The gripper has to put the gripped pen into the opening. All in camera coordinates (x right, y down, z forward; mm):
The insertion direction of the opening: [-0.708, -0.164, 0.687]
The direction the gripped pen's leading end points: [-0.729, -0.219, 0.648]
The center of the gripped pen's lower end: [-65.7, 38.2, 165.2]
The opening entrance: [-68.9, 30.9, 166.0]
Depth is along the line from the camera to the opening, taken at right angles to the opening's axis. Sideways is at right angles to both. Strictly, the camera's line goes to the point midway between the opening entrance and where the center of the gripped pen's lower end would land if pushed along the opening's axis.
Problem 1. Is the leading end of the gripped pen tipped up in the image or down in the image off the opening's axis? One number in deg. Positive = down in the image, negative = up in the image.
-1
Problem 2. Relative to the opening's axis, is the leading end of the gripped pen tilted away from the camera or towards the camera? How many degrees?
towards, 4 deg
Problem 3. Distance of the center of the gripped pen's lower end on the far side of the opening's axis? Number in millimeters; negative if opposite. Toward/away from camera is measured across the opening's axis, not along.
5.6
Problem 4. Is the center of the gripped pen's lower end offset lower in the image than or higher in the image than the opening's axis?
lower
